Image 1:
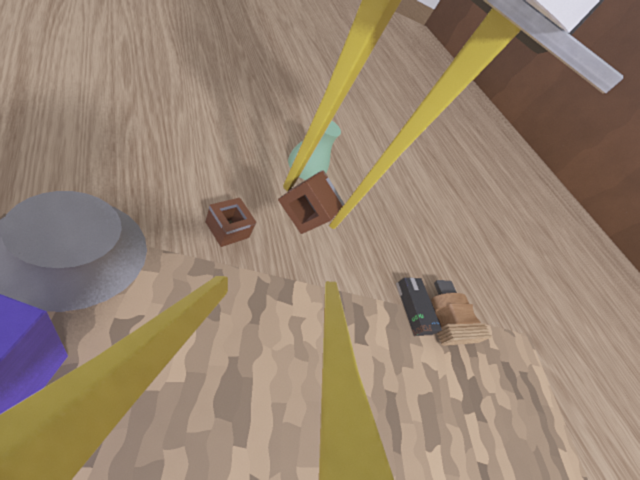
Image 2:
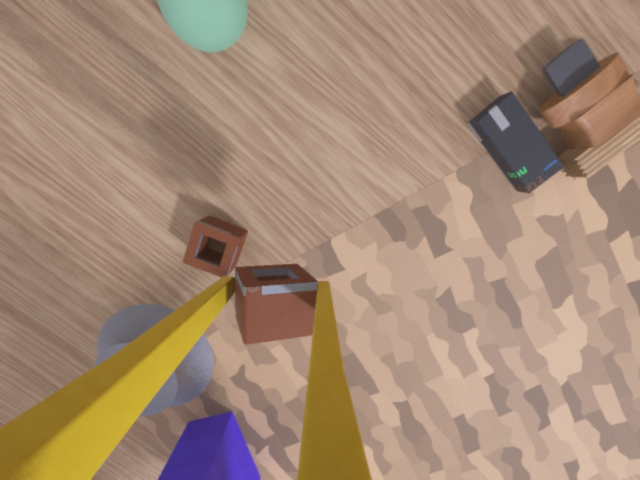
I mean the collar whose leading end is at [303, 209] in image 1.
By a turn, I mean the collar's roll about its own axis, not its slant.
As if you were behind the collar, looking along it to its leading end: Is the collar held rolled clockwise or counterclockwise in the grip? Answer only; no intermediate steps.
counterclockwise
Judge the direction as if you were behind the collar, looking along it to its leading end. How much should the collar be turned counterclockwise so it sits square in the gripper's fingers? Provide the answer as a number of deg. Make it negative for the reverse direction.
-22
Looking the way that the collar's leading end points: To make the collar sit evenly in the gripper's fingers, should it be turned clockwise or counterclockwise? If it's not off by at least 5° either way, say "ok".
clockwise
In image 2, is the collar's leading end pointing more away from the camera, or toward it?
away
